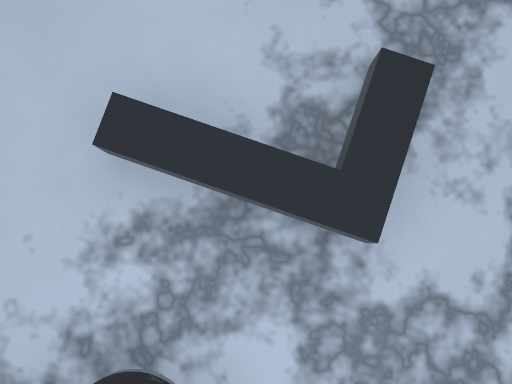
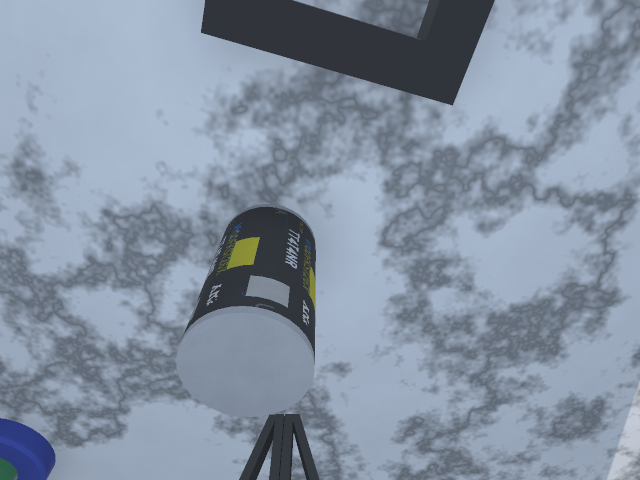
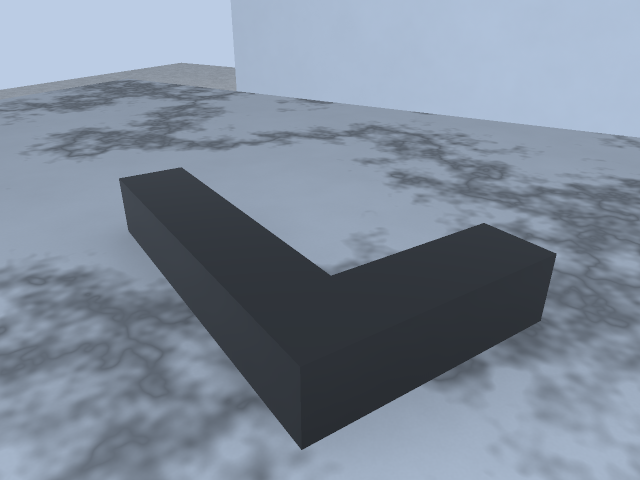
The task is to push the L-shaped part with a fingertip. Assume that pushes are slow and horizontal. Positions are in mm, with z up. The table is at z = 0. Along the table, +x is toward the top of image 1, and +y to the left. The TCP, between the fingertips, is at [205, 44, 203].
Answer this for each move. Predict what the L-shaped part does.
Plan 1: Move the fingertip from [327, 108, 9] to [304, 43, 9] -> It slides along with almost no turn.
